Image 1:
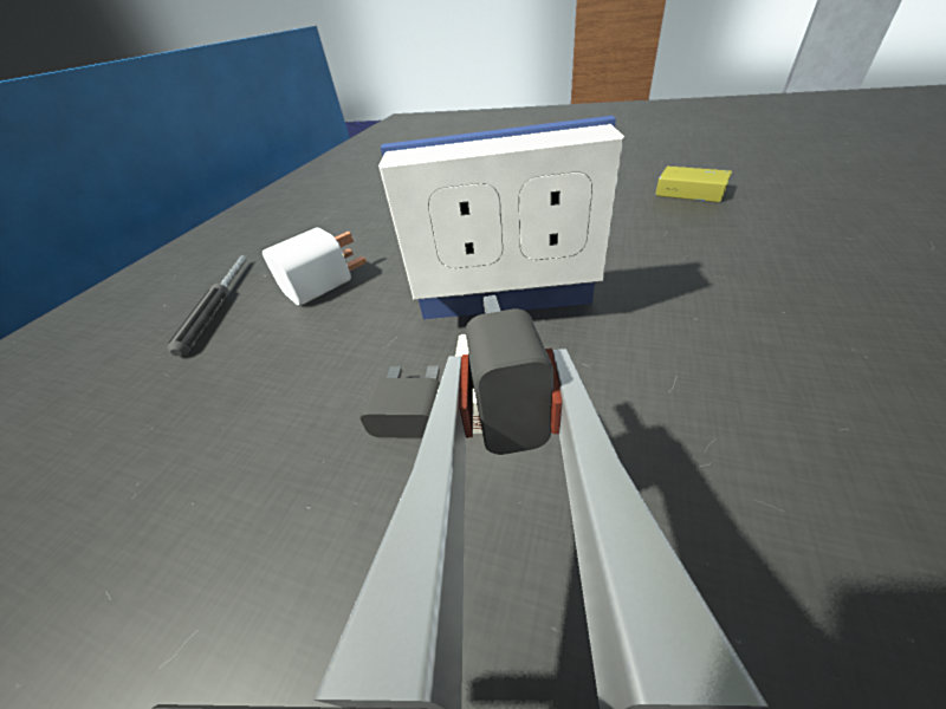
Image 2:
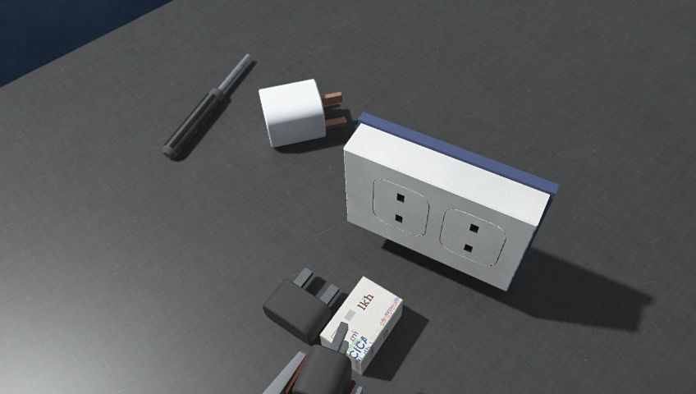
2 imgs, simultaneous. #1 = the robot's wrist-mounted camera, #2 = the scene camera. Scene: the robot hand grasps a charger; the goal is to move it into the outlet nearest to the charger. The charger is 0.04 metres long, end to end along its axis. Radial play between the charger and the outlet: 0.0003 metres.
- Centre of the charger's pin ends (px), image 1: (492, 328)
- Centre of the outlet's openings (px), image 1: (467, 229)
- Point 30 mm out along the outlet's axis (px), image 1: (467, 258)
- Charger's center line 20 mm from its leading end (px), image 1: (503, 365)
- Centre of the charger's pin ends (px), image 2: (345, 334)
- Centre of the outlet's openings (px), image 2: (399, 208)
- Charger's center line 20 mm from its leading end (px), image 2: (330, 369)
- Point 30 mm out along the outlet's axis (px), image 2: (377, 247)
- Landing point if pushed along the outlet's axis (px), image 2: (413, 213)
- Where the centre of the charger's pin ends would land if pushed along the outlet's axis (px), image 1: (484, 226)
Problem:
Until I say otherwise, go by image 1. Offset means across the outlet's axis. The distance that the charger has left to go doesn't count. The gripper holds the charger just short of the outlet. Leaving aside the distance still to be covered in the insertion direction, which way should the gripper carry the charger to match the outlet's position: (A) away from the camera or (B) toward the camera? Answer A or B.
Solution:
A
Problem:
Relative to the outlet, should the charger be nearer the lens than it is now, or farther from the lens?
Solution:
Farther
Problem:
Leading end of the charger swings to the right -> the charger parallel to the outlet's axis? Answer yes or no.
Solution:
Yes
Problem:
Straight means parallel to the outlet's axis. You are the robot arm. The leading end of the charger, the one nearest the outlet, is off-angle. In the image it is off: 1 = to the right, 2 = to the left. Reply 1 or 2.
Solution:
2
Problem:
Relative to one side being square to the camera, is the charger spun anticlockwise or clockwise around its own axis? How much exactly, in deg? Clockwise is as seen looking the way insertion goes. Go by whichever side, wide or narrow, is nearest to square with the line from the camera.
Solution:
8.5° clockwise
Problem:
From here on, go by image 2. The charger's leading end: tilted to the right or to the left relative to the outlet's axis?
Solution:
Left
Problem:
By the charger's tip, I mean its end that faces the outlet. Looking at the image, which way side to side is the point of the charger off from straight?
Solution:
Left
